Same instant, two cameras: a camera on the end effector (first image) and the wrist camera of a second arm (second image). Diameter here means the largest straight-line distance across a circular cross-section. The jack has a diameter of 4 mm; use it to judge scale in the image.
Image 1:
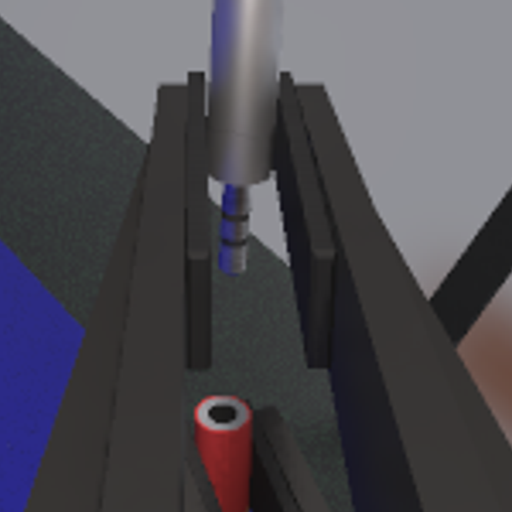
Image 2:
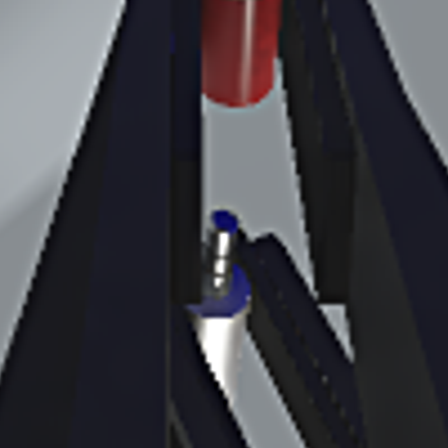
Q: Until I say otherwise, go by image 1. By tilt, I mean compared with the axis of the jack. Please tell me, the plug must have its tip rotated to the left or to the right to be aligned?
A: To the right.
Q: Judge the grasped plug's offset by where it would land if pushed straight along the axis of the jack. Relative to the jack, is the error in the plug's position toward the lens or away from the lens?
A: Toward the lens
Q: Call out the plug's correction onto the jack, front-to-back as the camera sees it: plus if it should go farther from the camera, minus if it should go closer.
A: +0.9 mm
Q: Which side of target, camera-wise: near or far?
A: Near.
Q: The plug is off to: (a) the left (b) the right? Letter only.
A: b
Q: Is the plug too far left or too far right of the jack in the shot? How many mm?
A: Right, 1.1 mm
